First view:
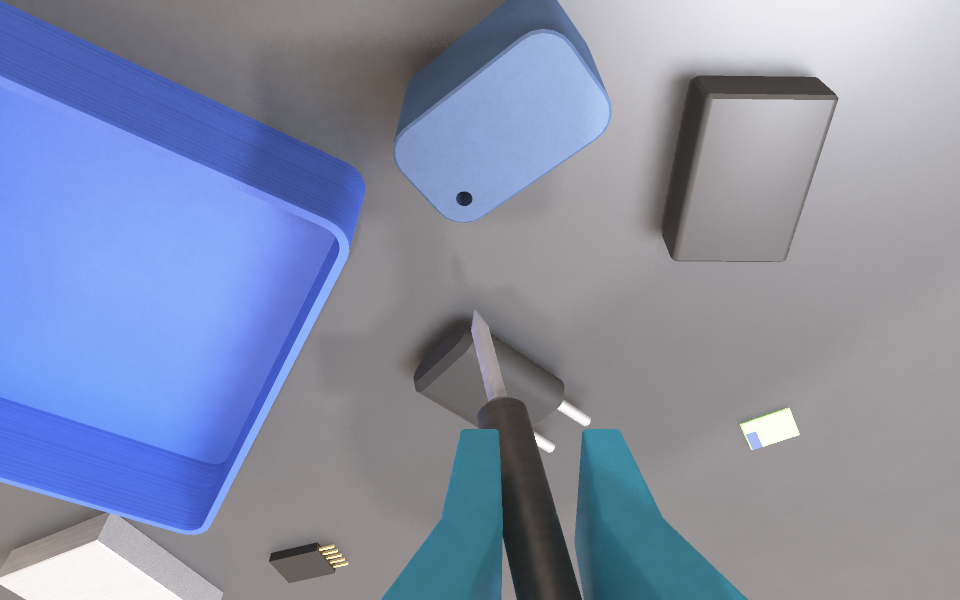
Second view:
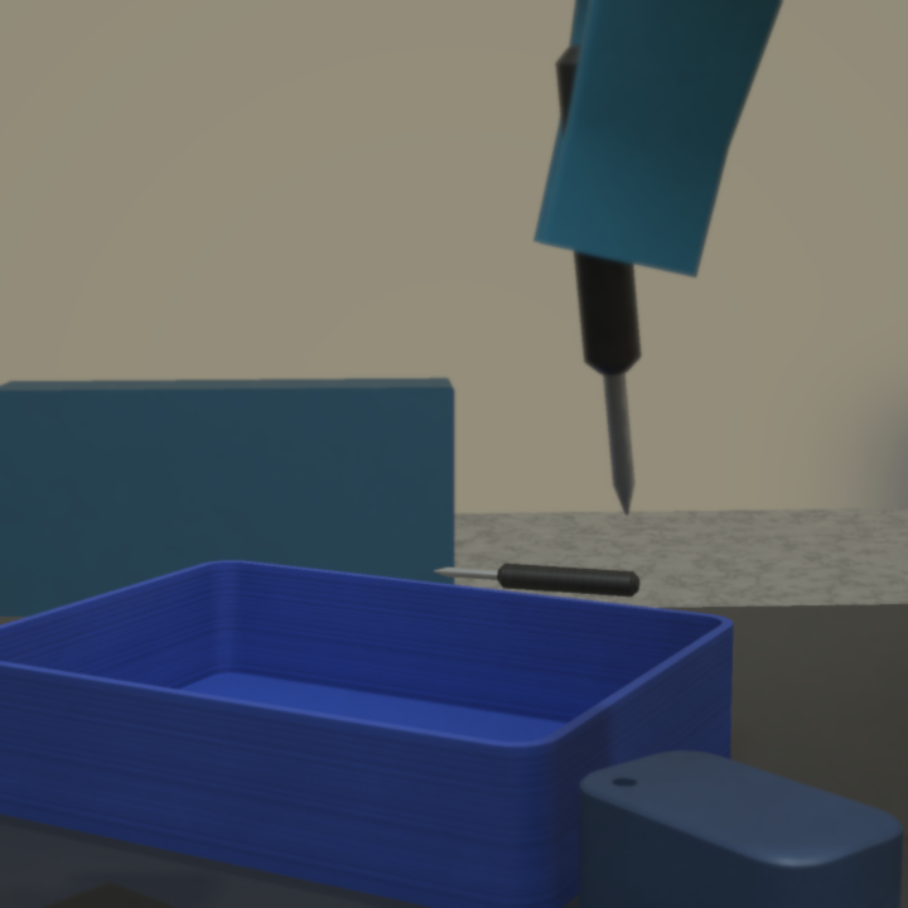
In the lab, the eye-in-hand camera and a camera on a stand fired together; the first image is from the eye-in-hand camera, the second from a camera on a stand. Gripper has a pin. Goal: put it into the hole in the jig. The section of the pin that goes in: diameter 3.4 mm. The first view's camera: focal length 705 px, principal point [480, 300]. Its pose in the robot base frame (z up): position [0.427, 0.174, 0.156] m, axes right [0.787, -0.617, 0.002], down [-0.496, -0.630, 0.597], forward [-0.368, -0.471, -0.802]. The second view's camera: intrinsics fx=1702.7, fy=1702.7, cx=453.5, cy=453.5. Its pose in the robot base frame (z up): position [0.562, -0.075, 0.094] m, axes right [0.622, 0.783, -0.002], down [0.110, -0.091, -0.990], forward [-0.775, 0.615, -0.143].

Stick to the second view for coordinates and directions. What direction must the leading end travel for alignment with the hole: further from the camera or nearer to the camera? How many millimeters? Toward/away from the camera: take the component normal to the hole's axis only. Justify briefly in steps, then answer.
The second view: leading end at [626, 514], hole at [624, 782]
The first view: leading end at [475, 310], hole at [464, 198]
Let g be the gap along the axis, d the offset away from the second view's camera, and s the offset to the right in the second view
s ≈ -0.2 mm
In the second view it looks 40.9 mm out along the axis: 0.95 g + 0.33 d = 40.9
In the first view it looks 2.9 mm across the axis (right is positive): -1.0 d + 0.07 s = 2.9
Solving: g = 44.1 mm, d = -2.9 mm
Answer: Further, 2.9 mm
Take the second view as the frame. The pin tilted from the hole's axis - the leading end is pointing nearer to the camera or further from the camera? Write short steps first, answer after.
If it were straight, the pin would be seen about 80° from end-on
It's seen about 69° from end-on
Its rear end leans 80 - 69 = 11° nearer to the camera, so its leading end points further from the camera
Answer: Further
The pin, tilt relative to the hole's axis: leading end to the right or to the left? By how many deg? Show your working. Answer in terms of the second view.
Leading end at [626, 514]
30 mm back along its center line: [609, 328]
If it were straight, that would be at [629, 321]
The difference has a component of 18.9 px to the left
At about 6.63 px/mm, that's 18.9 / 6.63 = 2.9 mm
Its rear end leans asin(2.9 / 30) = 6° that way, so its leading end points to the right
Answer: Right, 6°
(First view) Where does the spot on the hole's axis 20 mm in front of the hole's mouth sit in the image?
[462, 242]
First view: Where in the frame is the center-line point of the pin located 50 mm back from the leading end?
[536, 550]
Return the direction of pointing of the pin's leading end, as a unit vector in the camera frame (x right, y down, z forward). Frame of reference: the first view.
[-0.18, -0.68, 0.71]
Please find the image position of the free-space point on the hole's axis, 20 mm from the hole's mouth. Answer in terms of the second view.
[626, 661]
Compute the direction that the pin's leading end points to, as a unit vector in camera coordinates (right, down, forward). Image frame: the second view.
[0.12, 0.94, 0.32]
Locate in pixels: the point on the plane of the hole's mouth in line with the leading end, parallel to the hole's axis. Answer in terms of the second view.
[623, 788]
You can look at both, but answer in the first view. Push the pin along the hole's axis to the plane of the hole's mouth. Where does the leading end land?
[475, 200]
